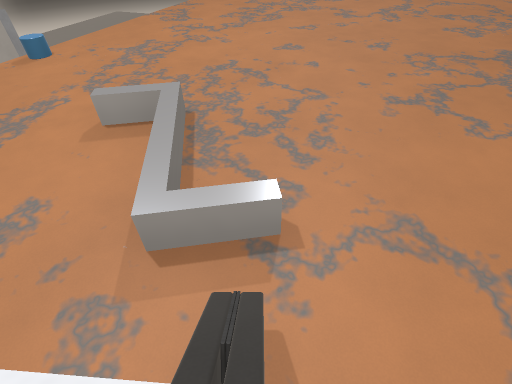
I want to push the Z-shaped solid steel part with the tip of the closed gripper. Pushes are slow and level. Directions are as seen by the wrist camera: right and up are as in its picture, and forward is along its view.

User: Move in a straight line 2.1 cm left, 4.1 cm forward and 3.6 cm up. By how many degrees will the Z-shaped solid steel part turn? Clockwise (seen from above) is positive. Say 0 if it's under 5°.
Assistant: 0

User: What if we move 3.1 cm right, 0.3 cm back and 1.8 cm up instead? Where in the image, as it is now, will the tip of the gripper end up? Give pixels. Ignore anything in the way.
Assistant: [322, 262]

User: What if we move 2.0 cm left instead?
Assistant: [183, 308]

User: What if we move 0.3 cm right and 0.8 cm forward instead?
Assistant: [247, 300]

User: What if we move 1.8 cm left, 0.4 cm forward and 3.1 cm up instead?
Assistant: [190, 222]
